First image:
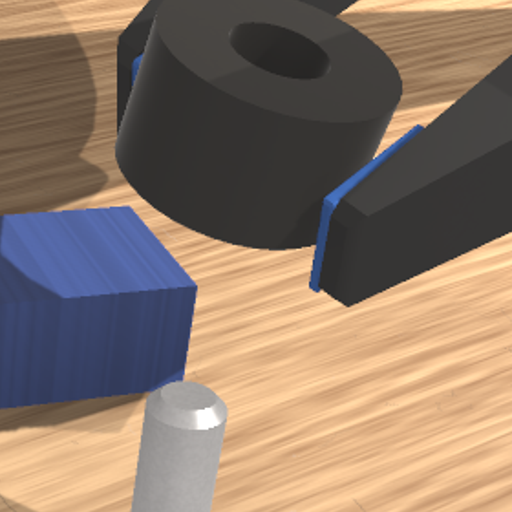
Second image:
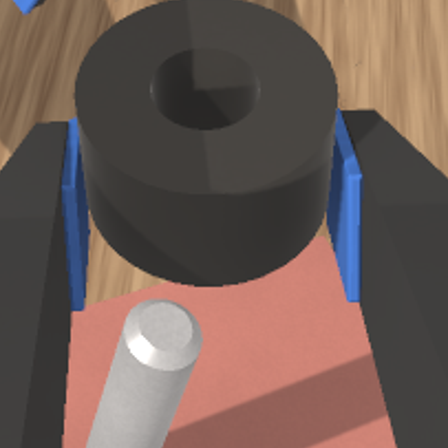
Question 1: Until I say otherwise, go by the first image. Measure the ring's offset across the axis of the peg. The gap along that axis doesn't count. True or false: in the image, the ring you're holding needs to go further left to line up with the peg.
True
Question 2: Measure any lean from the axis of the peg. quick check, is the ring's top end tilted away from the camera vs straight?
no
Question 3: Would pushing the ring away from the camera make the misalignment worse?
No
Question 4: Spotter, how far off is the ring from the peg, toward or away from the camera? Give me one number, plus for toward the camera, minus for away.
+0.9 mm
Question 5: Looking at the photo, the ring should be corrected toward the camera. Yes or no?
No
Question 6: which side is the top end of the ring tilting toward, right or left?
right
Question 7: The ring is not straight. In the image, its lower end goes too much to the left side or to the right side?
left
